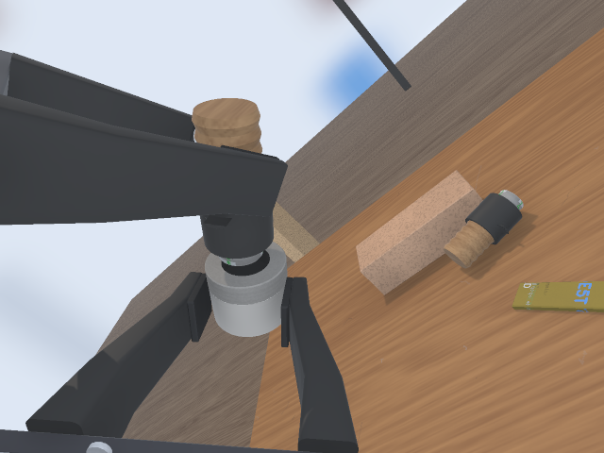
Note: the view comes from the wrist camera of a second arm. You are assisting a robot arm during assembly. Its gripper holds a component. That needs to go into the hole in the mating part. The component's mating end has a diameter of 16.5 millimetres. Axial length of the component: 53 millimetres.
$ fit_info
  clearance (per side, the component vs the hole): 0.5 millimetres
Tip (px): (240, 252)
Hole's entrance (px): (245, 260)
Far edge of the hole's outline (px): (243, 245)
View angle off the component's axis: 52.6°
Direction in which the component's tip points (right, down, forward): [0.00, 0.83, 0.56]
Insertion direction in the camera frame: [0.03, 0.83, 0.56]
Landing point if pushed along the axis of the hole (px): (241, 253)

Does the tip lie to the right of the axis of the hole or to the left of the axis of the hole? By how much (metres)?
Left, 0.0013 m

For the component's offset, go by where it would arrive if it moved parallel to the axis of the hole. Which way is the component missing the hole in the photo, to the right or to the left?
It's missing it to the left.

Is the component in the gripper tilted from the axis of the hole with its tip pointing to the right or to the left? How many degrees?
Left, 1.5°

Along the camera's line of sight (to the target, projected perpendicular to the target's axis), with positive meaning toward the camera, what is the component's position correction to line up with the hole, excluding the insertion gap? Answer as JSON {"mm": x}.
{"mm": 3.9}
